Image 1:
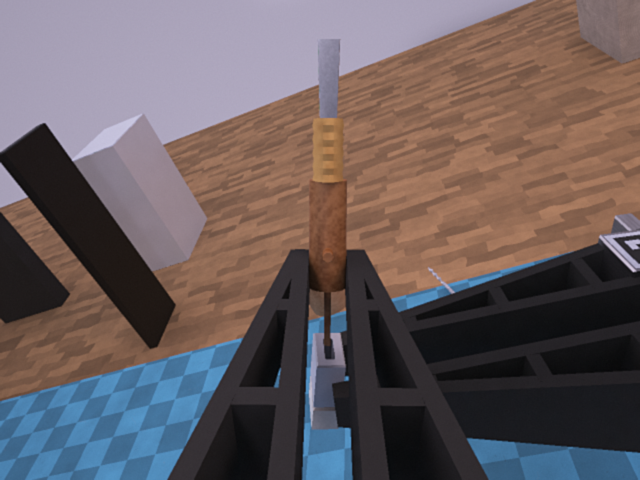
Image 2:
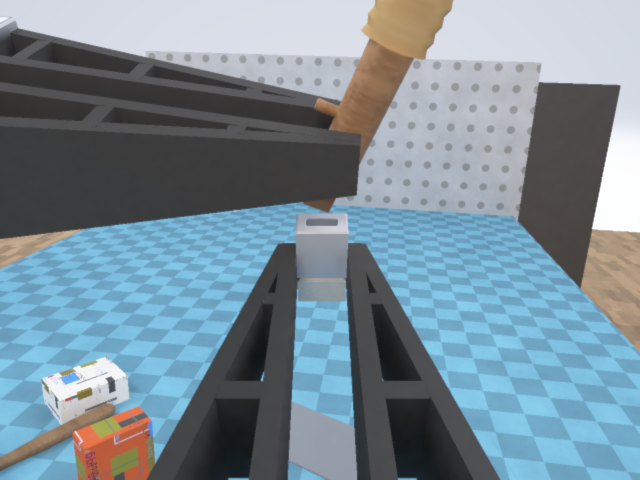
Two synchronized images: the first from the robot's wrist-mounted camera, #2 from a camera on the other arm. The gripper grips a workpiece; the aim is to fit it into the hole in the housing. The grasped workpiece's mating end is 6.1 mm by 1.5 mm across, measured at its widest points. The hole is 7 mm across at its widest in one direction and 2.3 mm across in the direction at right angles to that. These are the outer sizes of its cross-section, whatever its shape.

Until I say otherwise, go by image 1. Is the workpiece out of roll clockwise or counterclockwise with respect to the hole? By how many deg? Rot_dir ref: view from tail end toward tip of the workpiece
Clockwise, 5.4°
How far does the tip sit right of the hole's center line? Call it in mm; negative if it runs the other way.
-0.6
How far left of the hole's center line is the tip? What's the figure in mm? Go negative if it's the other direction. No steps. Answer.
0.6
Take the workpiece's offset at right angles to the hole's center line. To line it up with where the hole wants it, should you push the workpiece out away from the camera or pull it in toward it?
Push out
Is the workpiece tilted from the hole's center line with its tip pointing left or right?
Right
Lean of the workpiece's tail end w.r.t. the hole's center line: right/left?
Left
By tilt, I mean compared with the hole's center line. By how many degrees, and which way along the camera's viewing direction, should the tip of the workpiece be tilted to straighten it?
20.8° away from the camera
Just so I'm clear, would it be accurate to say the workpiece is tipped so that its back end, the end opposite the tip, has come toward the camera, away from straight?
No
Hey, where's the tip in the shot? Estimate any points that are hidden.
(327, 340)
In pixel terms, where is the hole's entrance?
(329, 348)
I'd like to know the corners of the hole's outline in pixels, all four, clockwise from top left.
(322, 338), (332, 338), (335, 359), (325, 359)
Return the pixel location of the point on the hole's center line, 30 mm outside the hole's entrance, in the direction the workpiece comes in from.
(338, 244)
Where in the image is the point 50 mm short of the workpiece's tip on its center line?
(328, 120)
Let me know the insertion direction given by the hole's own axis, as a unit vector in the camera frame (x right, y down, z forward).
[-0.06, 0.84, 0.54]
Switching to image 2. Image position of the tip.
(315, 206)
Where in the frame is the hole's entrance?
(321, 222)
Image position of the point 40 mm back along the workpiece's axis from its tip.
(400, 29)
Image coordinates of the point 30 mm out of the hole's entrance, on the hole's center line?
(322, 96)
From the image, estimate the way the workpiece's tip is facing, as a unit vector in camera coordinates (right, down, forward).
[-0.36, 0.71, 0.61]
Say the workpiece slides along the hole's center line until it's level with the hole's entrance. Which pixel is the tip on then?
(315, 220)
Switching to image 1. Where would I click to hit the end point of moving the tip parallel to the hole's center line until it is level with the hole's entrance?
(326, 352)
